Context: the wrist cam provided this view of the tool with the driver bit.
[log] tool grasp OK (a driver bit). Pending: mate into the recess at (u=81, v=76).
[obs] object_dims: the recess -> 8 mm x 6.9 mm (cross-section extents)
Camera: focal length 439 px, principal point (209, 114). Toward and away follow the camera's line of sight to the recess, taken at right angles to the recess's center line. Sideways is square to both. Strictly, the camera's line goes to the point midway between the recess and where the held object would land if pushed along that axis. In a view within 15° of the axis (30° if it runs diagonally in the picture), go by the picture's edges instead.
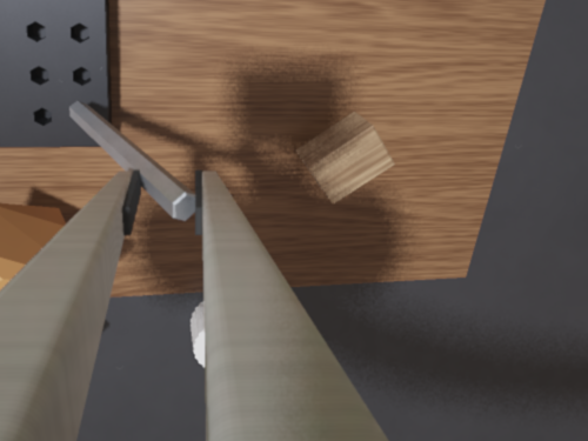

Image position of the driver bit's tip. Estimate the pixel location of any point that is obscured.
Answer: (78, 109)

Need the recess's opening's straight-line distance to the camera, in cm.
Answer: 18.3 cm

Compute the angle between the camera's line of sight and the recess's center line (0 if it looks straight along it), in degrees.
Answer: 16.6°

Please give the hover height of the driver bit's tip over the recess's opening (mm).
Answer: 11.5 mm

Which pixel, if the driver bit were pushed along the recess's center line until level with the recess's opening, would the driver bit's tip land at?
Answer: (82, 100)

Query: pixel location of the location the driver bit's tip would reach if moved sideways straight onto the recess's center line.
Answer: (77, 83)

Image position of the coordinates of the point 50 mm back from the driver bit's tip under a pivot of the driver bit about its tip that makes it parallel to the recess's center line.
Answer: (51, 168)

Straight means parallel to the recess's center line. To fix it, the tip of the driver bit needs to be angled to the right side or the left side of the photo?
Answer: It needs to be angled to the right side.

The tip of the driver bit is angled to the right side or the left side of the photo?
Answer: It is angled to the left side.

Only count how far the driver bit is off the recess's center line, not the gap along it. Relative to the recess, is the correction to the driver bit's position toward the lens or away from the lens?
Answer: Toward the lens
